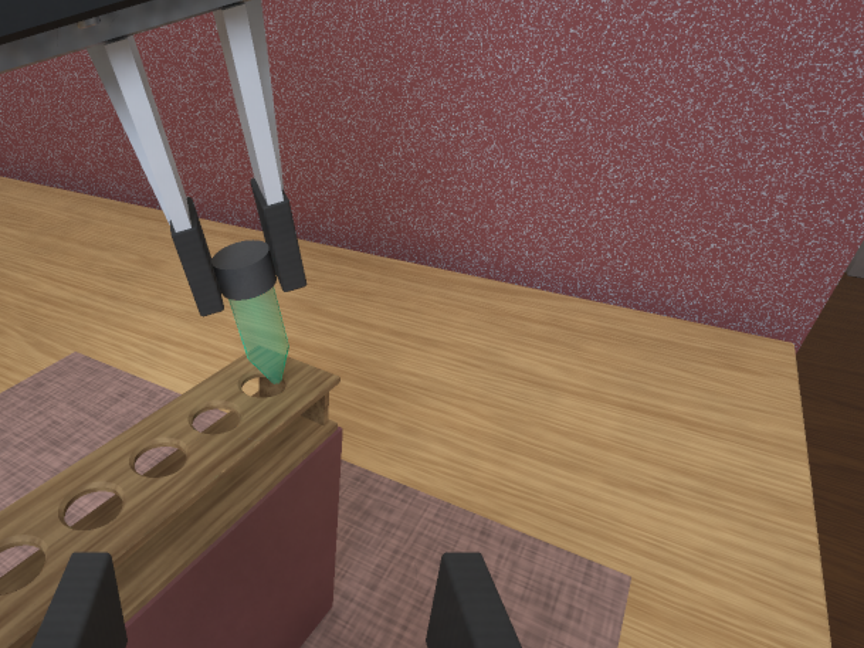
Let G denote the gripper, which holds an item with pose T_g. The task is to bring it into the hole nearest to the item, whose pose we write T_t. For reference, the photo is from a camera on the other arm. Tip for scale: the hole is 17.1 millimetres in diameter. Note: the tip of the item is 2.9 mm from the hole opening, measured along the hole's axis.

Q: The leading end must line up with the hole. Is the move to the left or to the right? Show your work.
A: Leading end at (276, 380), hole at (263, 382)
Gap along the axis ≈ 2.9 mm
Pushed straight in, it lands at (276, 386)
Its miss has a component of 13.1 px to the right
Scale that way ≈ 2.64 px/mm
Offset = 13.1 / 2.64 = 5.0 mm
So: left

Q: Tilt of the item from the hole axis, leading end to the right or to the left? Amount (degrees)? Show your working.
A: Leading end at (276, 380)
50 mm back along its center line: (241, 260)
If it were straight, that would be at (272, 251)
The difference has a component of 31.1 px to the left
At about 3.12 px/mm, that's 31.1 / 3.12 = 10.0 mm
Its top leans asin(10.0 / 50) = 12° that way, so its leading end points to the right
So: right, 12°

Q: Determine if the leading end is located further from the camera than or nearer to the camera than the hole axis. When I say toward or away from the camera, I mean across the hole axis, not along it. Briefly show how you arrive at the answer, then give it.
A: Leading end at (276, 380), hole at (263, 382)
Gap along the axis ≈ 2.9 mm
Pushed straight in, it lands at (276, 386)
Its miss has a component of 4.7 px nearer to the camera
Scale that way ≈ 1.49 px/mm
Offset = 4.7 / 1.49 = 3.2 mm
So: nearer
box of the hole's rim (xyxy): [241, 370, 285, 395]
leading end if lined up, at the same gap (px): (263, 376)
